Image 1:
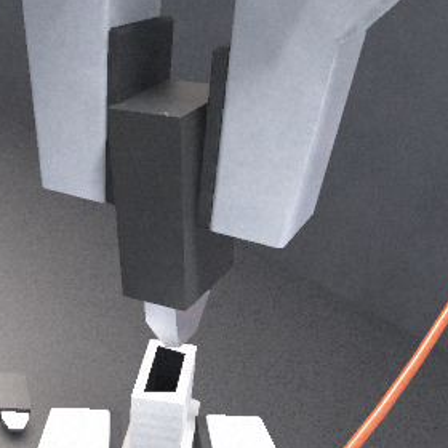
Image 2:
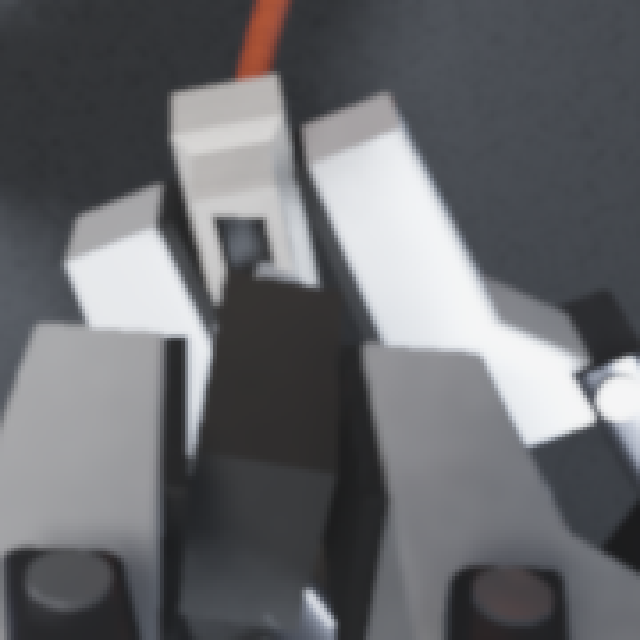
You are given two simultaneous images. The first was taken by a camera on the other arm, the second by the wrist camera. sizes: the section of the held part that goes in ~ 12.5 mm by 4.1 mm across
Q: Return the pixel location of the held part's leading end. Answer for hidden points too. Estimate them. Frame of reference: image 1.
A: (181, 338)
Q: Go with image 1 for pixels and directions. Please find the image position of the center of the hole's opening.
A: (166, 369)
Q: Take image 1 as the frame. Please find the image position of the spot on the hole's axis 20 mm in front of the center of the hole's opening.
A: (176, 246)
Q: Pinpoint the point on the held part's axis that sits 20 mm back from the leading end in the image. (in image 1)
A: (177, 206)
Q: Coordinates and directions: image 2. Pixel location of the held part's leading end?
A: (274, 295)
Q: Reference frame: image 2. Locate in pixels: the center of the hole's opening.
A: (251, 274)
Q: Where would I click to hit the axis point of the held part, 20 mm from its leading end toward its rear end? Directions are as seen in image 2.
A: (260, 430)
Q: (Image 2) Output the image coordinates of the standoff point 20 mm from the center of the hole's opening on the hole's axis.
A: (260, 392)
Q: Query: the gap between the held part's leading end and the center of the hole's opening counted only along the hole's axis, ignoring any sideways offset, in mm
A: 6 mm
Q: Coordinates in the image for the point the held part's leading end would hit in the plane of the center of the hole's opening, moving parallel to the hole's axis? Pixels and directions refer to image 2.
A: (271, 265)
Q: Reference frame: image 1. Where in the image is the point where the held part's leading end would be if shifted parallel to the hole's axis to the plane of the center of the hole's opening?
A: (178, 369)
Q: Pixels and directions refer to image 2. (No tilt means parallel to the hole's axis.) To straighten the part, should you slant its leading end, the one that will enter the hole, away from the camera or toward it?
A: away
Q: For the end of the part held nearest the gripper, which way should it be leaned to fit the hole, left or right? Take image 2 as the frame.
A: right
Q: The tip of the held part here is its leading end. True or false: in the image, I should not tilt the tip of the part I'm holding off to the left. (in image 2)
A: False
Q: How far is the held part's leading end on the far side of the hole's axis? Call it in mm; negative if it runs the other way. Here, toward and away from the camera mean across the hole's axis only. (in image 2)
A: -1
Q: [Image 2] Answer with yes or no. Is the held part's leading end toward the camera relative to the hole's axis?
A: yes
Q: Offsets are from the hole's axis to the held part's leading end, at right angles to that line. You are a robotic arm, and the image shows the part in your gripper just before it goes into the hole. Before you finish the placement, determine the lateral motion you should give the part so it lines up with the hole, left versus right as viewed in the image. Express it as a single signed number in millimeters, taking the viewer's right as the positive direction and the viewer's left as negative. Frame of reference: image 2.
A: -2 mm
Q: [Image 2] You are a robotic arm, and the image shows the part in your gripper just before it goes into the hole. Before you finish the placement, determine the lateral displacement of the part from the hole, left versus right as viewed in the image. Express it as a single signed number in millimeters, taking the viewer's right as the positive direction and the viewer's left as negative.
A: +2 mm
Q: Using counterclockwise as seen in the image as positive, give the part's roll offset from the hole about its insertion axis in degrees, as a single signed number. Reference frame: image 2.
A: -21
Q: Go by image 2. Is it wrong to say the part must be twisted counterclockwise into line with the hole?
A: No
